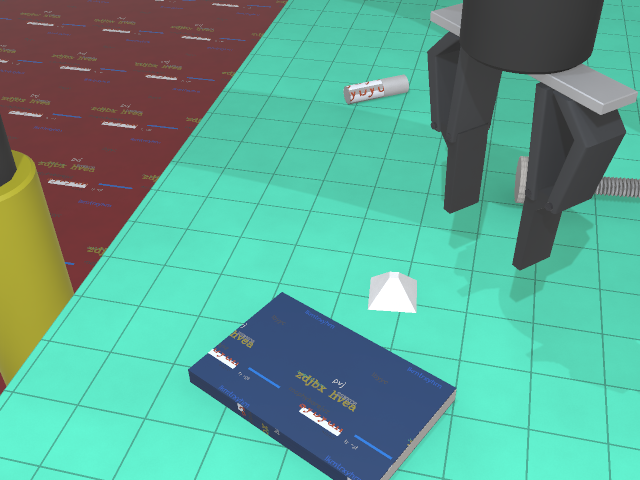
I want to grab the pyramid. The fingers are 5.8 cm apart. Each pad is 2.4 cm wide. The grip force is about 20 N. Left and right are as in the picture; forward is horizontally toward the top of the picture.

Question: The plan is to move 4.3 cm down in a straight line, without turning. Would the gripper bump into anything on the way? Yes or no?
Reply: No
